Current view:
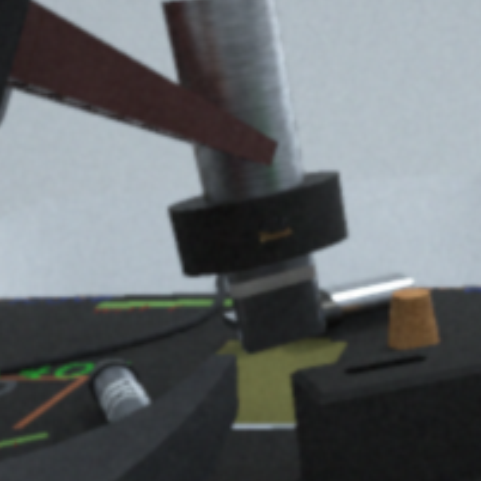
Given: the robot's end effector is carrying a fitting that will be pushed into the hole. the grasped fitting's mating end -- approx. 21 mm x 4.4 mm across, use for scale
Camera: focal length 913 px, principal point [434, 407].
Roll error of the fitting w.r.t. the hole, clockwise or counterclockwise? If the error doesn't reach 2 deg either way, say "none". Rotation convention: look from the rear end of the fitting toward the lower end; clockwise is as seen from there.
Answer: counterclockwise
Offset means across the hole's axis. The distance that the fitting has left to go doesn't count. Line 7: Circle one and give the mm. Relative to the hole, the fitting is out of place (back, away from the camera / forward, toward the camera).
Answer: Forward, toward the camera, 3.6 mm
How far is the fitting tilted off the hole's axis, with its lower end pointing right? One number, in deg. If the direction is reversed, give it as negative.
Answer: 4
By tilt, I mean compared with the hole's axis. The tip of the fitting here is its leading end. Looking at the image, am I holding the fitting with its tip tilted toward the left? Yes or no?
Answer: No
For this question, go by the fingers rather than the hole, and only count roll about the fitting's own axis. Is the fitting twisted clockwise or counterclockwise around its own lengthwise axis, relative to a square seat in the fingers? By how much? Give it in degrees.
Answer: 0 deg
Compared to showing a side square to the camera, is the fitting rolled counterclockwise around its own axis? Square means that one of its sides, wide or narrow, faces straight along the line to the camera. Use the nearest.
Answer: yes
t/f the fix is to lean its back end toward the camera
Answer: false
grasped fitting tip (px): [285, 341]
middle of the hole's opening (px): [385, 364]
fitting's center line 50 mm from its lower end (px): [243, 126]
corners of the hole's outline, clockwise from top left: [340, 369], [421, 354], [429, 360], [347, 375]
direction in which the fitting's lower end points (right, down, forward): [0.10, 0.88, 0.45]
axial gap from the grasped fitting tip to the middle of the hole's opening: 9.4 mm
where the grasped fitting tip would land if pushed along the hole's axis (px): [289, 378]
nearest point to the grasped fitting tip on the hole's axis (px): [382, 328]
